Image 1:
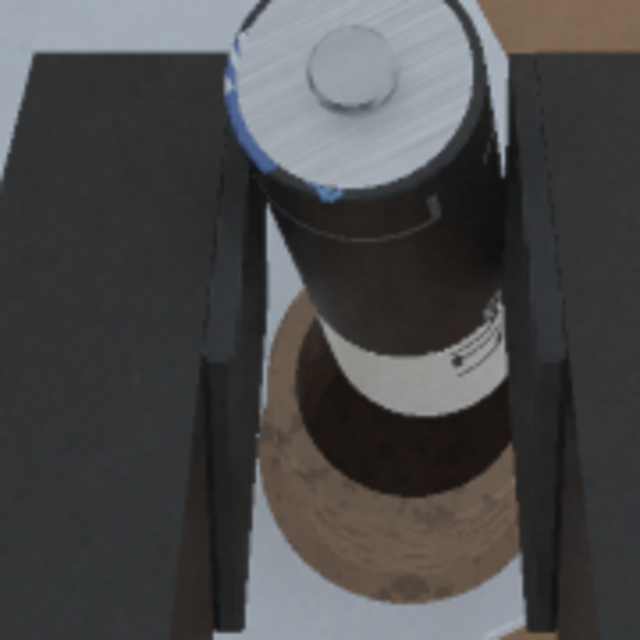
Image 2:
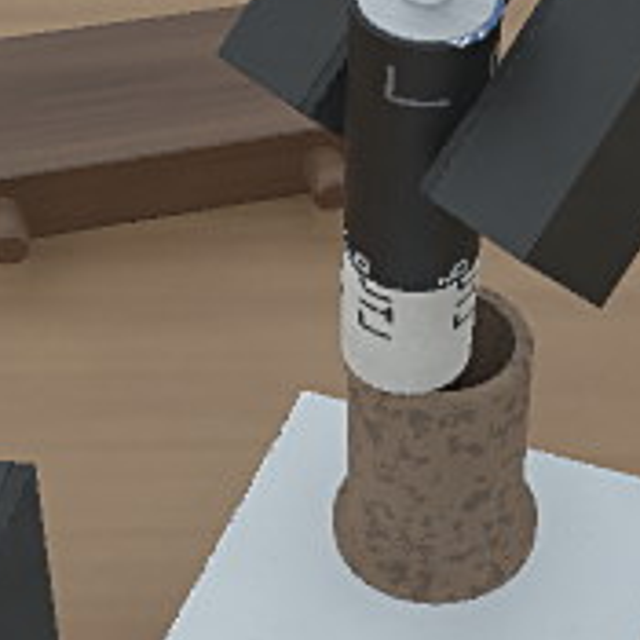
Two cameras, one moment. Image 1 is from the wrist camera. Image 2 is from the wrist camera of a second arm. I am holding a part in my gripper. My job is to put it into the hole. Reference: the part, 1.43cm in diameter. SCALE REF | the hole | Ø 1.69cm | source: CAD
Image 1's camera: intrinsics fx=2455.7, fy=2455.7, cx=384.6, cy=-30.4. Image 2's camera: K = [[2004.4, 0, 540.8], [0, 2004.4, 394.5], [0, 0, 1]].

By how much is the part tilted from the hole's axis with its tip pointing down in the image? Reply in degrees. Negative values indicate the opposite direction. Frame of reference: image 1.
3

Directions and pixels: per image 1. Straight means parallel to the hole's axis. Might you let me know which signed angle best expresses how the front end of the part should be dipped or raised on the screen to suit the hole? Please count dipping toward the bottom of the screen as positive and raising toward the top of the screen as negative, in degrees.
-3°

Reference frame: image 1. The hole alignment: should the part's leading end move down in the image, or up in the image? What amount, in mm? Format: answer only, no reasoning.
Down, 4 mm

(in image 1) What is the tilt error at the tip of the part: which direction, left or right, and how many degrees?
Right, 5°

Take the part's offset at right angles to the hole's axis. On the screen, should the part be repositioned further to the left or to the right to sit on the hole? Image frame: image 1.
It should be repositioned further to the left.

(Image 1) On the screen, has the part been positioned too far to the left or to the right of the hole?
It has been positioned too far to the right.
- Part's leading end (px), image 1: (427, 319)
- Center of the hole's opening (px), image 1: (411, 379)
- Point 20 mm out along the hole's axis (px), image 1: (414, 320)
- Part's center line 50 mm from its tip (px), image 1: (354, 75)
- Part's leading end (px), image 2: (406, 346)
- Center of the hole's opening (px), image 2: (440, 338)
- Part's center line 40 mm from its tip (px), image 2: (421, 75)
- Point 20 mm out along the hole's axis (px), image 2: (444, 201)
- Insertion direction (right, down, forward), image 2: [-0.06, 0.70, 0.71]
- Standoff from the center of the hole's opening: 1 mm
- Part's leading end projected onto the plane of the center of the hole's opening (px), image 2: (405, 351)
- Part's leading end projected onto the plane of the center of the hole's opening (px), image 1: (426, 322)
